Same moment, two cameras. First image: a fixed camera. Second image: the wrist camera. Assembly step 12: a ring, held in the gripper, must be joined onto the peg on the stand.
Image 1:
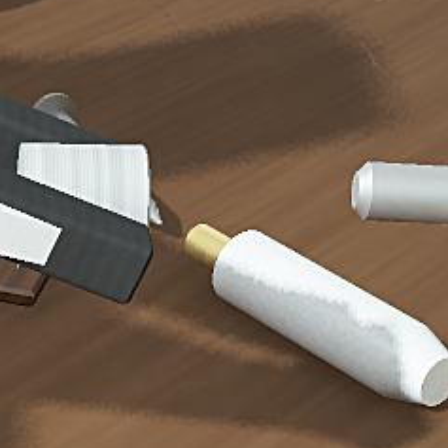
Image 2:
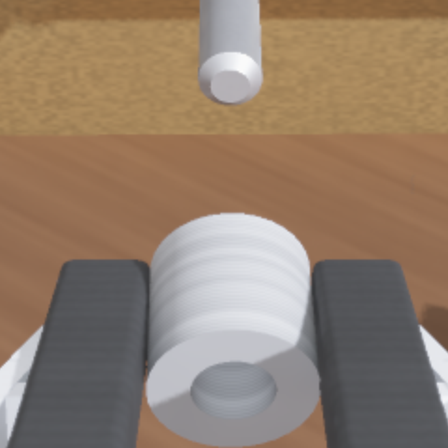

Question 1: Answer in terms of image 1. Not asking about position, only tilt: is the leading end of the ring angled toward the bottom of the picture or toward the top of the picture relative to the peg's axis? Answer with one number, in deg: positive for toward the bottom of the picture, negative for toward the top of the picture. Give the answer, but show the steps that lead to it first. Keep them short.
Leading end at [143, 208]
10 mm back along its center line: [53, 206]
If it were straight, that would be at [53, 203]
The difference has a component of 3.4 px toward the bottom of the picture
At about 9.11 px/mm, that's 3.4 / 9.11 = 0.4 mm
Its back end leans asin(0.4 / 10) = 2° that way, so its leading end points toward the top of the picture
So: -2
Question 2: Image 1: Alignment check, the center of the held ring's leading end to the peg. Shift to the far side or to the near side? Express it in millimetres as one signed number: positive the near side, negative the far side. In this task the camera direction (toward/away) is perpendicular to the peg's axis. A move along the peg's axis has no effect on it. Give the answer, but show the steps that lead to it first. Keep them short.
Image 1: leading end at [143, 208], peg at [355, 190]
Image 2: leading end at [229, 271], peg at [230, 86]
Let g be the gap along the axis, d the offset away from image 1's camera, and s the offset downward in image 1
s ≈ 3.4 mm
In image 1 it looks 22.9 mm out along the axis: 0.98 g + 0.2 d = 22.9
In image 2 it looks -0.2 mm across the axis (right is positive): -0.92 d + 0.38 s = -0.2
Solving: g = 23.0 mm, d = 1.6 mm
So: 1.6
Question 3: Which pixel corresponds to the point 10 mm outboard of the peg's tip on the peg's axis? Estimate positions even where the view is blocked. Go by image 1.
[264, 185]
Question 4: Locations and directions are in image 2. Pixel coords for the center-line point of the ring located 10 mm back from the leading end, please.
[232, 356]
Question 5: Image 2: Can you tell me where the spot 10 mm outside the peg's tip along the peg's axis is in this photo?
[230, 146]
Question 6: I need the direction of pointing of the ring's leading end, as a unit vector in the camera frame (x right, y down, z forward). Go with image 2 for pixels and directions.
[-0.02, -0.64, 0.76]
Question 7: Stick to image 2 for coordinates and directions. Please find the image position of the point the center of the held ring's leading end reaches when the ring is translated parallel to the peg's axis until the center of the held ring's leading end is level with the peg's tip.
[228, 117]
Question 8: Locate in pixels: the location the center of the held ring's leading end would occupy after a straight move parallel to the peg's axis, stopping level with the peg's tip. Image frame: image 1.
[349, 220]
